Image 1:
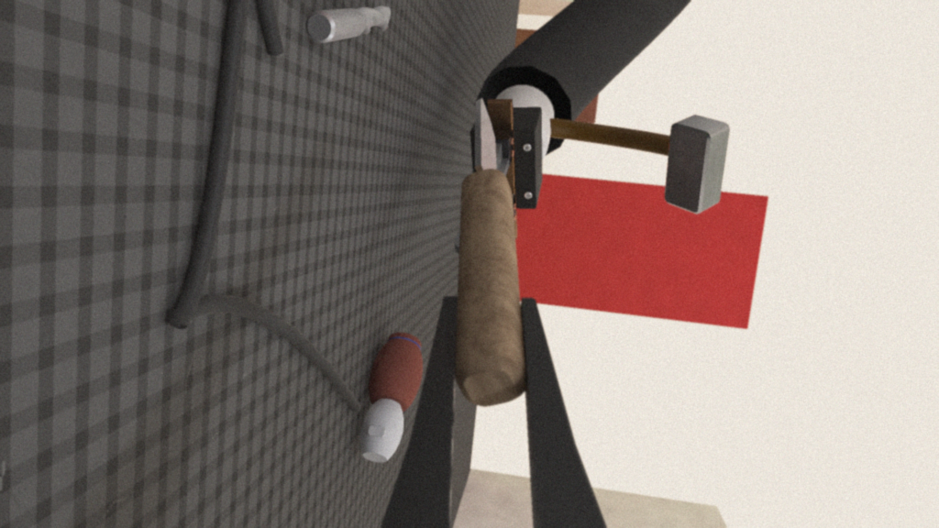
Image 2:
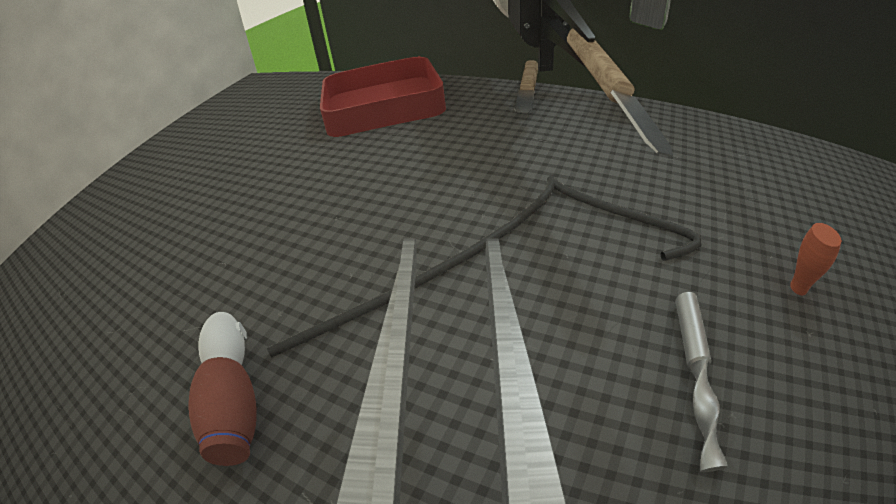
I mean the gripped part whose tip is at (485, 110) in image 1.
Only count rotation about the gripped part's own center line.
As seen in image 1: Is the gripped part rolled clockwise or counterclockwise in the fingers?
counterclockwise
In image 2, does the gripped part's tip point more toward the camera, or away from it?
toward
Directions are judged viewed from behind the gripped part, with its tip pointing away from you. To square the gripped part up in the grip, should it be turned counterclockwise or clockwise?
clockwise
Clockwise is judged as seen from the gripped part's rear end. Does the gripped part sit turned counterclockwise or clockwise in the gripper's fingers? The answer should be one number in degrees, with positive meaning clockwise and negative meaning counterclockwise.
-20
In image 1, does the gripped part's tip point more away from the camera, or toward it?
away
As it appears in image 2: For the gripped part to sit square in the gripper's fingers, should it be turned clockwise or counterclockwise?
counterclockwise
